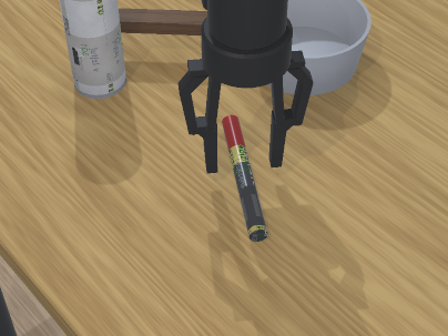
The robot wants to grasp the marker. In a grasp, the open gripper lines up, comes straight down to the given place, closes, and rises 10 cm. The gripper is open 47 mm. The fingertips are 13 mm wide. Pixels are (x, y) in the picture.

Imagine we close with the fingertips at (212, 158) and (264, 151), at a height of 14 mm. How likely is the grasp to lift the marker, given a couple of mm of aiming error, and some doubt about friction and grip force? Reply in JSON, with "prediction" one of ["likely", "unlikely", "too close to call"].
{"prediction": "too close to call"}
